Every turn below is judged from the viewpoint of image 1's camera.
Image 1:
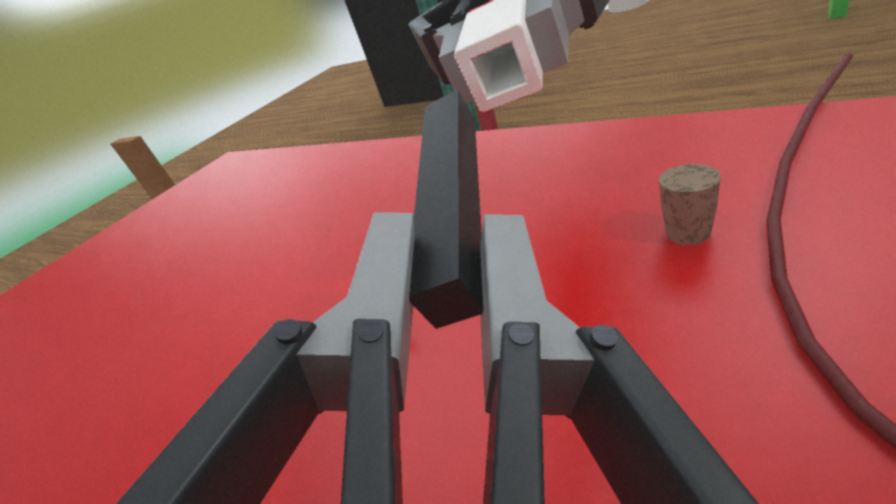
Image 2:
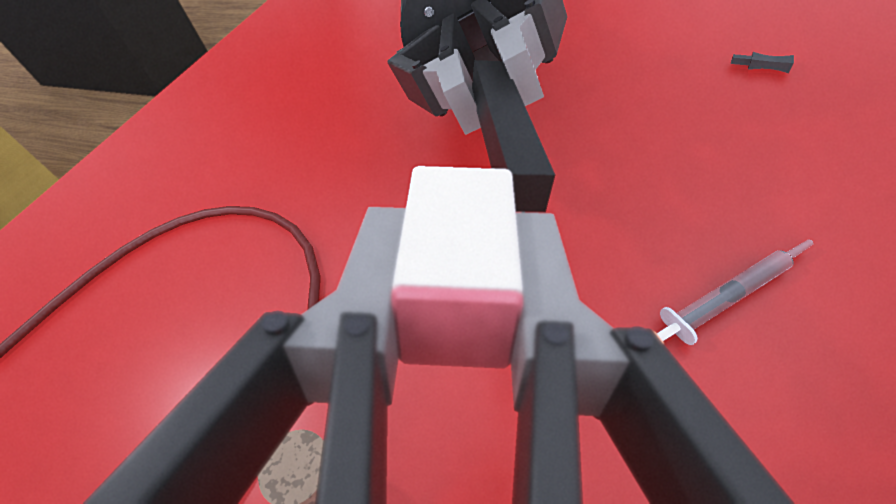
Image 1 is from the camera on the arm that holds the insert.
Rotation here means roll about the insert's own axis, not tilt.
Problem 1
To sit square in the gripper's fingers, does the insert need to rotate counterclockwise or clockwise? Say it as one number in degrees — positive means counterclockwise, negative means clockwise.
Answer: -30
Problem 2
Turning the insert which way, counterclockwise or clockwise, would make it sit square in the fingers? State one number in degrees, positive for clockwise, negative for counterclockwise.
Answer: 30
